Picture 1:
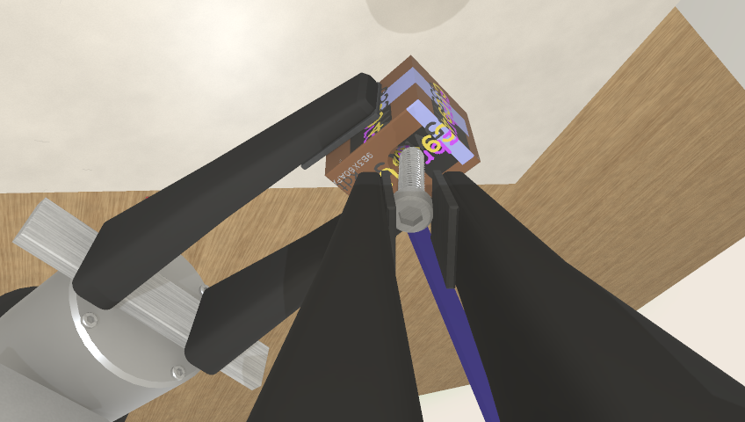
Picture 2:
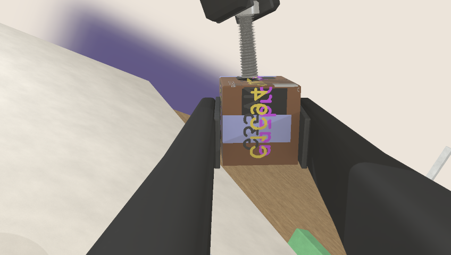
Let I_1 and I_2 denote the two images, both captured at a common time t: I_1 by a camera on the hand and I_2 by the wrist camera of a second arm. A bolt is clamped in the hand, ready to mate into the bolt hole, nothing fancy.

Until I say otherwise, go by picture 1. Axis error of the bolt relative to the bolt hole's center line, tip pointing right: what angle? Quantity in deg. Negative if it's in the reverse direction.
4
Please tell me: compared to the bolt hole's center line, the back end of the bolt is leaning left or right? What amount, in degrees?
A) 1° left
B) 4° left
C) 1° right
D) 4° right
B
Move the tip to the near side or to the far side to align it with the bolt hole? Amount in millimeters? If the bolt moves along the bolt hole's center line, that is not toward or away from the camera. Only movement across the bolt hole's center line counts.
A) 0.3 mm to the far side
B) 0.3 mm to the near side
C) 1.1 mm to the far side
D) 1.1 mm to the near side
C
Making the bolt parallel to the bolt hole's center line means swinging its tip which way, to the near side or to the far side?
near side
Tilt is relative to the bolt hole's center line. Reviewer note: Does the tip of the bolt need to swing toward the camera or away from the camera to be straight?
The tip needs to swing 3° toward the camera.
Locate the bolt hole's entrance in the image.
(406, 159)
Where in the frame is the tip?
(411, 157)
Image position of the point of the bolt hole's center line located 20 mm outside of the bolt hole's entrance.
(412, 210)
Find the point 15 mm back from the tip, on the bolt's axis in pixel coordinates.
(411, 191)
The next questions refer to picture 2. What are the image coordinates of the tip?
(249, 76)
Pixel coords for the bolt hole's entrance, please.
(250, 79)
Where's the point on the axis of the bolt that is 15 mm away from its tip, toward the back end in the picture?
(246, 31)
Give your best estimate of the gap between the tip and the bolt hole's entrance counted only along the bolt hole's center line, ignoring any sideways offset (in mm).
0.8
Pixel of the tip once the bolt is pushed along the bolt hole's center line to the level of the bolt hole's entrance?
(249, 78)
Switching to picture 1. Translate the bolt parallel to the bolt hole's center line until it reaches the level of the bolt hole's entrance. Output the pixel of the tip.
(411, 155)
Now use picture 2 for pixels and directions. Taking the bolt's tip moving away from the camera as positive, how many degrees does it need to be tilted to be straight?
-2°
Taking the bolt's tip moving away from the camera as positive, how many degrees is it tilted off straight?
2°
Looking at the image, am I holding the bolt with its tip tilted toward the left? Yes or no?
No
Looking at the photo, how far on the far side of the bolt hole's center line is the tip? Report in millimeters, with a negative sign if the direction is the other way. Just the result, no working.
1.7
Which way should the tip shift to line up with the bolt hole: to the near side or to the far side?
near side
